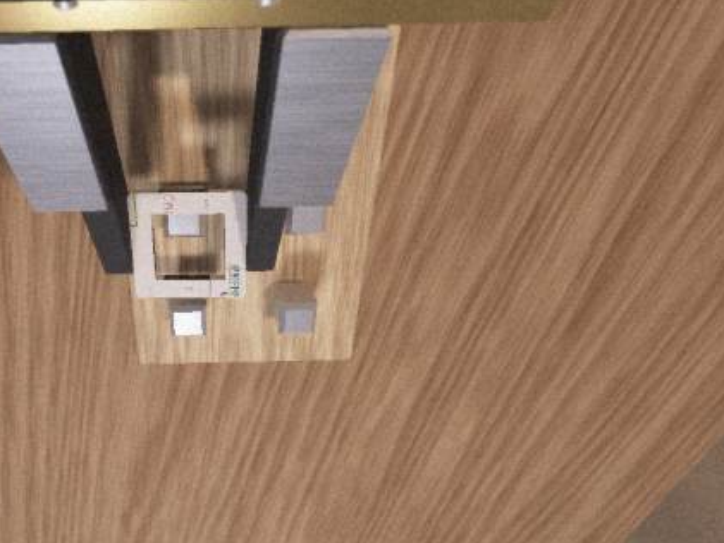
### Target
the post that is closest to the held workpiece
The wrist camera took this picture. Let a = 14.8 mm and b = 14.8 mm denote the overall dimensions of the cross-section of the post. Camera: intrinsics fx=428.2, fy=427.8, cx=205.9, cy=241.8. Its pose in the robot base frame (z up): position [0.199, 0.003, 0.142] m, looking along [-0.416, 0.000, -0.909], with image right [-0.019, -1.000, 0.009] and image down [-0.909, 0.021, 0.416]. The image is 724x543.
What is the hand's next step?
Tilt the held workpiece's rear end 2° away from the viewer, pivoting on its leading end. Move the held workpiece 5 mm toward the viewer. Then push it straight on.

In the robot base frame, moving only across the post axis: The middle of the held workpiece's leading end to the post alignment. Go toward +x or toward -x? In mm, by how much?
5 mm +x

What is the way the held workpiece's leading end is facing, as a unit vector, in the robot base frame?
[-0.04, -0.03, -1.00]

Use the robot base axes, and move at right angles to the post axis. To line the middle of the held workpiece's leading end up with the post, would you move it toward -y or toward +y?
+y

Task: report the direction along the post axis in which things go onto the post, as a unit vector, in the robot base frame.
[0.00, 0.00, -1.00]

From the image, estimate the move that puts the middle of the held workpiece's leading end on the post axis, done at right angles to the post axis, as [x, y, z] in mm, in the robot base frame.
[5.2, 2.2, 0.0]
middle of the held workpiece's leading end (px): (189, 243)
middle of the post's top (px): (183, 220)
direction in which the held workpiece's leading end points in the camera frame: [0.02, -0.38, 0.93]
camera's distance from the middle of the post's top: 15.4 cm
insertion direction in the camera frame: [-0.01, -0.42, 0.91]
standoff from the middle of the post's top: 8 mm
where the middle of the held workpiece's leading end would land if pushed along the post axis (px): (190, 233)
